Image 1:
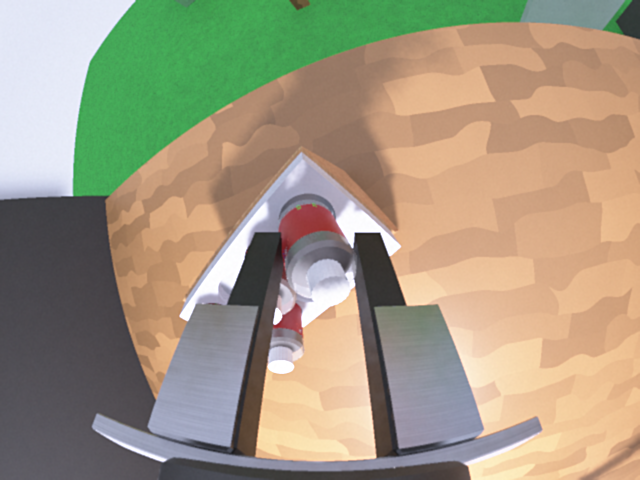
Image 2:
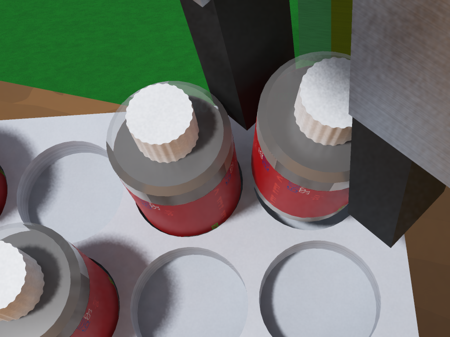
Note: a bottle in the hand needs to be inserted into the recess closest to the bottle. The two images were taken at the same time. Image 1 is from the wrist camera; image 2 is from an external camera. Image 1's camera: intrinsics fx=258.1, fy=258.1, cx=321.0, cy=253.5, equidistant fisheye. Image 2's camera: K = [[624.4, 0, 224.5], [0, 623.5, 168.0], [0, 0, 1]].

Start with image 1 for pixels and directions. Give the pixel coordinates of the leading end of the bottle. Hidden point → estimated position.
[305, 224]

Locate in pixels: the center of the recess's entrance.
[307, 220]

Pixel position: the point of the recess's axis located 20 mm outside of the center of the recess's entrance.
[309, 236]

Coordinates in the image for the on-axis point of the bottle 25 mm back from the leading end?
[313, 245]

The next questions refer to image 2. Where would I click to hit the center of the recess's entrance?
[308, 176]

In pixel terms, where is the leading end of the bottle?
[304, 169]

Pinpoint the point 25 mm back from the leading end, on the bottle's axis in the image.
[315, 144]

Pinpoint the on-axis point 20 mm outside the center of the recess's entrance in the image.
[311, 152]

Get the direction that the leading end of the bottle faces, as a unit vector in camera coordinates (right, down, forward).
[0.00, 0.28, 0.96]

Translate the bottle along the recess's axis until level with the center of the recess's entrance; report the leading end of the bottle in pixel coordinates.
[304, 174]

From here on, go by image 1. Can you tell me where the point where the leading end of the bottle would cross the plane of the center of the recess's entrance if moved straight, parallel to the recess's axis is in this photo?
[305, 220]

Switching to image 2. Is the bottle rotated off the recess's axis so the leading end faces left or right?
left

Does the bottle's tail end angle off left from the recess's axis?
no

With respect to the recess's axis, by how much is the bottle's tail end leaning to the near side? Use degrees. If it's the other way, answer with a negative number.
4.5

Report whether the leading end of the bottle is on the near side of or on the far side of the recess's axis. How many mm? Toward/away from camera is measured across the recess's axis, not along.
1 mm to the far side

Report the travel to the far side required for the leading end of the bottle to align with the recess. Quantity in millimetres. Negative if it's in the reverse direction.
-1
